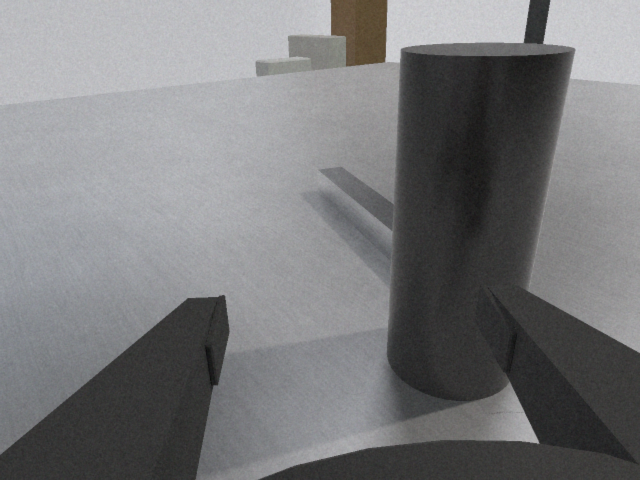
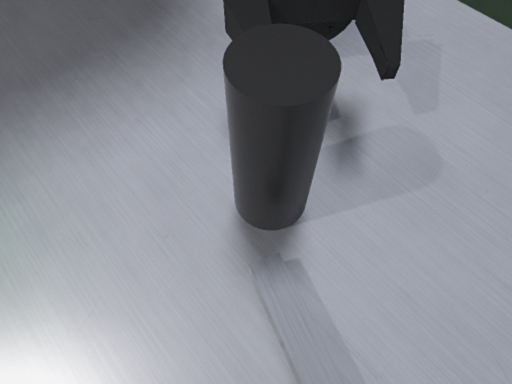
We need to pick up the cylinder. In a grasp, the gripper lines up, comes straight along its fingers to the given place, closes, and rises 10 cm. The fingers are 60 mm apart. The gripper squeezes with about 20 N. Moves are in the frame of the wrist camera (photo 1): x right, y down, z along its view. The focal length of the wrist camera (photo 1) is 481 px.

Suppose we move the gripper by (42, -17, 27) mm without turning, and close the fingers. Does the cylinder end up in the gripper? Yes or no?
No

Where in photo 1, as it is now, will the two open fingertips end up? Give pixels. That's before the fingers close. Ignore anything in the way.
(386, 243) and (587, 235)
